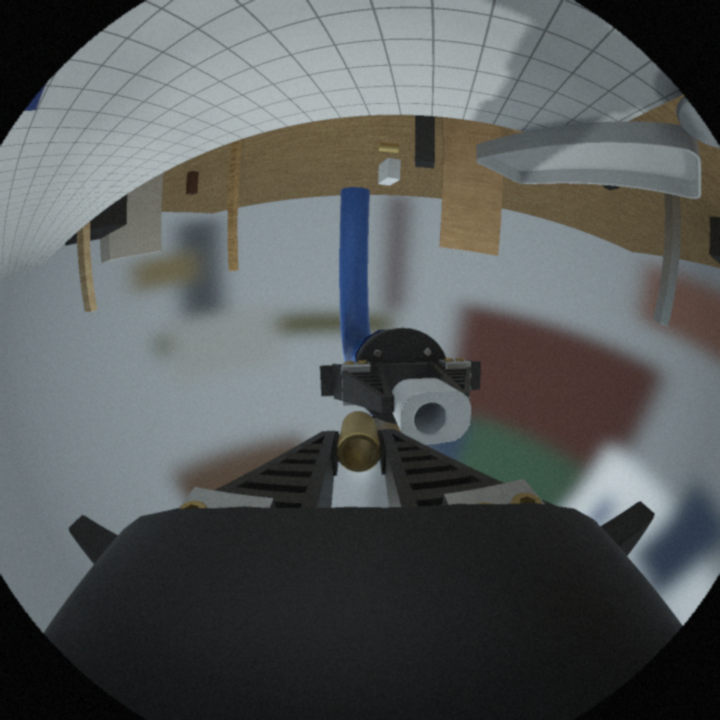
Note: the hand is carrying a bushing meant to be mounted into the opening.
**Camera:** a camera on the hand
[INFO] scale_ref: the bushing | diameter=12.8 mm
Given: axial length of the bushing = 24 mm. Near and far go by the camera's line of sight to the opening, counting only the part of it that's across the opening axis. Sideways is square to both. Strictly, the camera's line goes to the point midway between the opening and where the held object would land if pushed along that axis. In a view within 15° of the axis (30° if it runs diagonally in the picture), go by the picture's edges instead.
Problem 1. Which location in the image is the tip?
(358, 427)

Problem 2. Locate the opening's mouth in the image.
(430, 418)

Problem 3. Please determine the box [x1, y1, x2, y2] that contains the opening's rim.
[414, 402, 446, 434]

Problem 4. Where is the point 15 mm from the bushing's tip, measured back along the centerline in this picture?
(358, 441)

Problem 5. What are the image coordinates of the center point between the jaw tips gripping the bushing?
(358, 439)

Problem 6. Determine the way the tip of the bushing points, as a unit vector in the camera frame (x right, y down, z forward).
[-0.01, -0.07, 1.00]

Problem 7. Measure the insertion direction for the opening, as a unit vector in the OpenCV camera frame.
[-0.01, -0.10, 0.99]

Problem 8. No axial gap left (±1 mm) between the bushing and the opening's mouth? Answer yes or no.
Yes

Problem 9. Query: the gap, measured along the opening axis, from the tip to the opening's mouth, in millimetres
0.4

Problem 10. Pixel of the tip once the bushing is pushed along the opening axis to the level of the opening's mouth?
(358, 426)
